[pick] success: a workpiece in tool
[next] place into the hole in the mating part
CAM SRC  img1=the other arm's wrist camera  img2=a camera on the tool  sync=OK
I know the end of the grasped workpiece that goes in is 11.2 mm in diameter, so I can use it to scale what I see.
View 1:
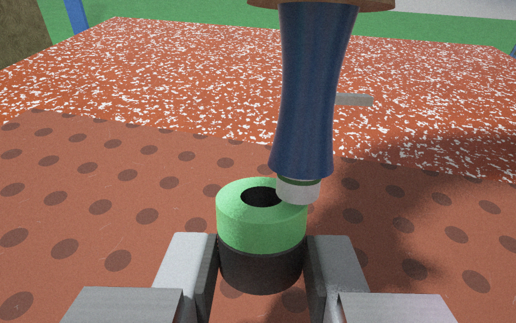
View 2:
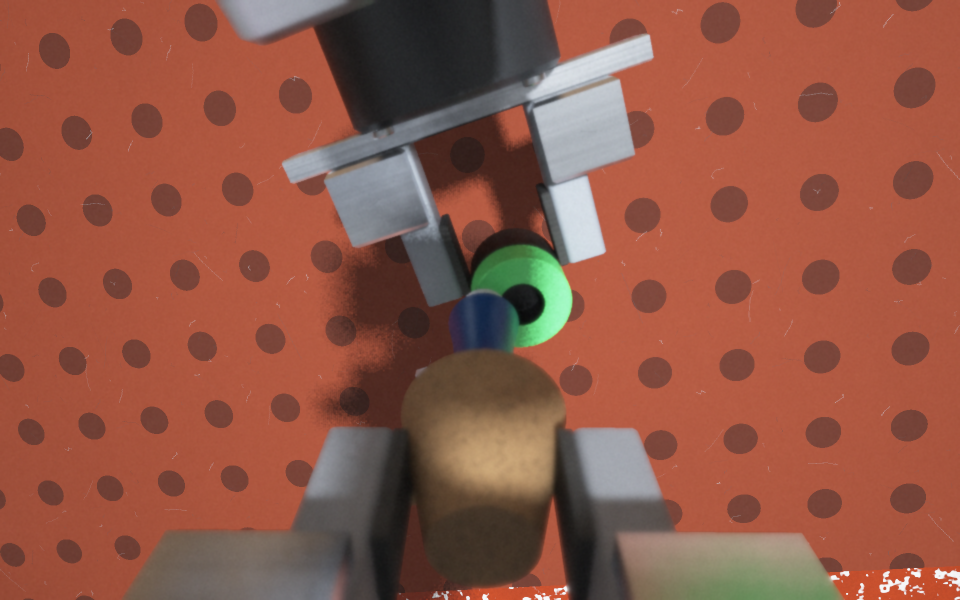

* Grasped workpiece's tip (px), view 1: (296, 194)
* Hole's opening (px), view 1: (261, 196)
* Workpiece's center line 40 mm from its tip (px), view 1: (315, 24)
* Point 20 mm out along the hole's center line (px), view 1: (262, 125)
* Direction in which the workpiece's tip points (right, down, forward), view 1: [-0.05, 0.92, 0.39]
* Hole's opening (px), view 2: (522, 305)
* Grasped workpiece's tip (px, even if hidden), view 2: (483, 308)
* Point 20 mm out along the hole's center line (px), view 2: (531, 345)
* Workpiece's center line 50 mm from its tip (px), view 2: (483, 446)
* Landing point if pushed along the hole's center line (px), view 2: (483, 303)
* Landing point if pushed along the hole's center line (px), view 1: (296, 203)
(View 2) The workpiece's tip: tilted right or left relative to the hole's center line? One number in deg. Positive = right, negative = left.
2
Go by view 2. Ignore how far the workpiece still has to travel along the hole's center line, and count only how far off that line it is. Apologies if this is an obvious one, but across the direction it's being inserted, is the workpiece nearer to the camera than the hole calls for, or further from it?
nearer
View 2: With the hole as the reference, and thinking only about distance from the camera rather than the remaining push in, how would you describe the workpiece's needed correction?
Further from the camera
